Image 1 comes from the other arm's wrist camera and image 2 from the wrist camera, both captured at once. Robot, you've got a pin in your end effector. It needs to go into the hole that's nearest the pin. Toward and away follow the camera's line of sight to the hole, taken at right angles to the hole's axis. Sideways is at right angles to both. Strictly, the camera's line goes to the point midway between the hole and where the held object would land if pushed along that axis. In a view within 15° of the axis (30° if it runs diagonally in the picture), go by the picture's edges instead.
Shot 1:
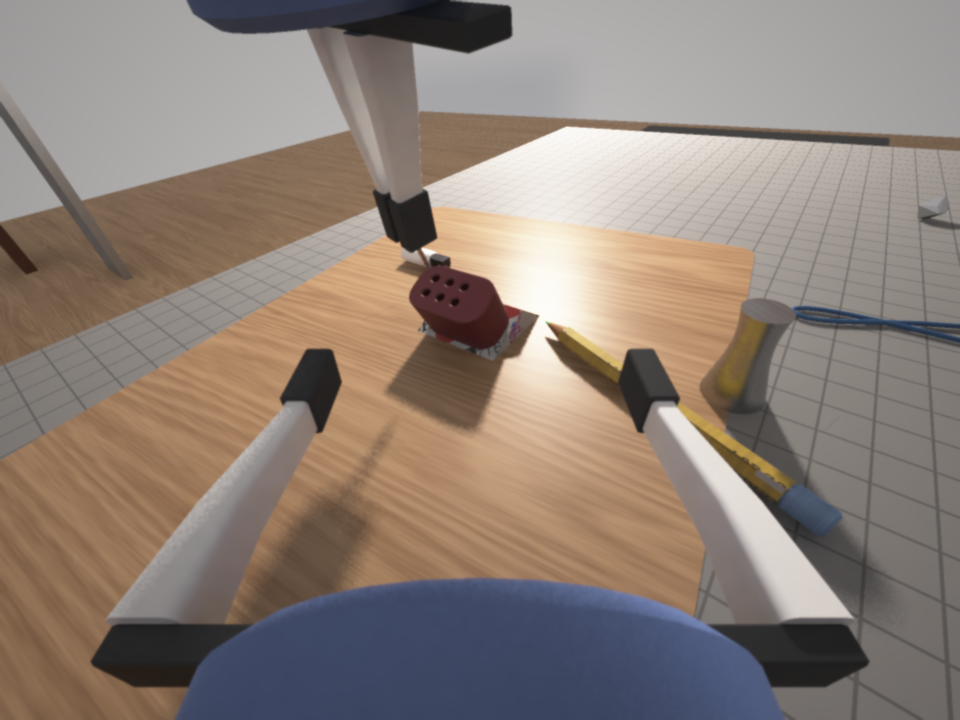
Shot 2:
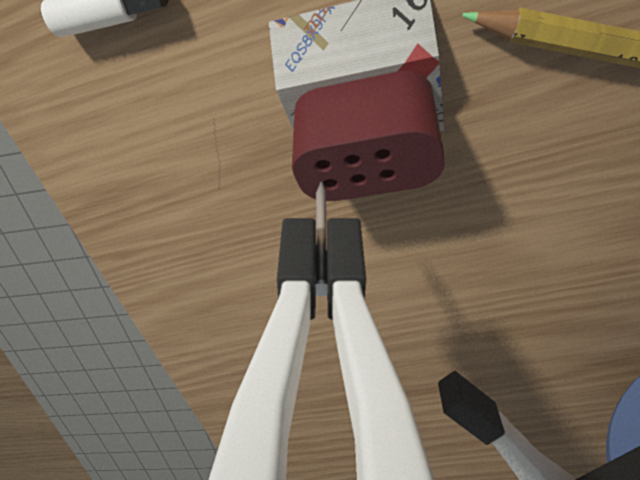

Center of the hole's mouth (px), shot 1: (435, 278)
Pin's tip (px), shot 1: (429, 268)
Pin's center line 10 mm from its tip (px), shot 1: (421, 254)
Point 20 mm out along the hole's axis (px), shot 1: (417, 251)
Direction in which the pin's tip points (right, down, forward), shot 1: [0.27, 0.50, 0.82]
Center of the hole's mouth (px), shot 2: (322, 166)
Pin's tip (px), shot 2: (321, 182)
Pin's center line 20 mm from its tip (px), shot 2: (321, 236)
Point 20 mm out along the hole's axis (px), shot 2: (323, 220)
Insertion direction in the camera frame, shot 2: [0.00, -0.83, 0.55]
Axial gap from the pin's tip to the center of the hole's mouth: 6.7 mm
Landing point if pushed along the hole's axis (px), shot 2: (321, 165)
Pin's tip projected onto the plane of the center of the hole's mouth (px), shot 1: (435, 277)

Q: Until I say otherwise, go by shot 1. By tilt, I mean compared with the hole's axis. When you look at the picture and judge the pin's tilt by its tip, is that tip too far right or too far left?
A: The tip is too far left.

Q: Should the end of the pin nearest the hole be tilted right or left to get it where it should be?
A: right

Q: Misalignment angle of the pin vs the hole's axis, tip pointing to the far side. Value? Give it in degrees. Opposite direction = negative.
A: -1
